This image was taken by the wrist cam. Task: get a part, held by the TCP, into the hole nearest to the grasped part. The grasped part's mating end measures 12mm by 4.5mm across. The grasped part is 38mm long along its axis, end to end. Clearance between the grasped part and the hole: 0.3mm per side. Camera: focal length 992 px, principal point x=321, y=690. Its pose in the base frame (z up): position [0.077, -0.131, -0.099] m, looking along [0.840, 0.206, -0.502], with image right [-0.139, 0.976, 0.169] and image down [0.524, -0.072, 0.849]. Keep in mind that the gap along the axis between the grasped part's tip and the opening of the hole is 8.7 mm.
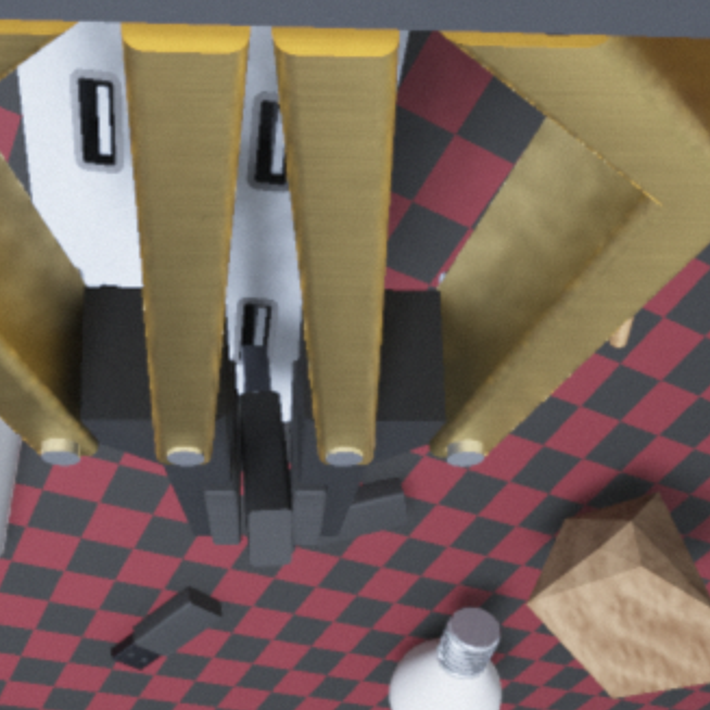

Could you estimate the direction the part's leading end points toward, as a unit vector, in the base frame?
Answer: [0.00, 0.07, -1.00]

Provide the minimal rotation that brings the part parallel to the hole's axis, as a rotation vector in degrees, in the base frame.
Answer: [4, 0, 0]

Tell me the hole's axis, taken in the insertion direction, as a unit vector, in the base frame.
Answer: [0.00, 0.13, -0.99]

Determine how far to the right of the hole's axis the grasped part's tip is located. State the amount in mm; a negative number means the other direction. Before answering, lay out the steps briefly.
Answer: Leading end at x=254, y=372, hole at x=255, y=333
Gap along the axis ≈ 8.7 mm
Pushed straight in, it lands at x=254, y=339
Its miss has a component of 0.4 px left
Scale that way ≈ 5.59 px/mm
Offset = 0.4 / 5.59 = 0.1 mm
Final answer: -0.1

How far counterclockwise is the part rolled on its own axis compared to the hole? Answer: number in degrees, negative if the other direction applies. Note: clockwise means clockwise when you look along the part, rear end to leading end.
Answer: 6

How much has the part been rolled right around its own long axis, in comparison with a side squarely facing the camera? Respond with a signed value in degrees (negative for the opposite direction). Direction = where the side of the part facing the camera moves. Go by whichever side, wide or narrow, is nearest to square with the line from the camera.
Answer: 3

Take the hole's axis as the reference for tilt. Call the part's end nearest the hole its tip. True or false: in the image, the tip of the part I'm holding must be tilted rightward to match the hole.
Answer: True

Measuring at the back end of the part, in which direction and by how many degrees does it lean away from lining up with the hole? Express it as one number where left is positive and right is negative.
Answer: -4°

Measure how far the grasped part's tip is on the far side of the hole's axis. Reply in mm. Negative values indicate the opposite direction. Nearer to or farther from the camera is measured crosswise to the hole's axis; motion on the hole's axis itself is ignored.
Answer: 1.2

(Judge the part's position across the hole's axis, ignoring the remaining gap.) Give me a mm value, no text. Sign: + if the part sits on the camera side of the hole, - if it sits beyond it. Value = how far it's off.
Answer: -1.2
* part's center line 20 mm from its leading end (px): x=262, y=455
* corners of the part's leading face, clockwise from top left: x=240, y=344, x=267, y=344, x=267, y=398, x=242, y=399
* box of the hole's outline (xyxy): [238, 302, 272, 362]
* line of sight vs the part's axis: 41°
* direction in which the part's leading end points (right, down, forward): [-0.10, -0.85, 0.51]
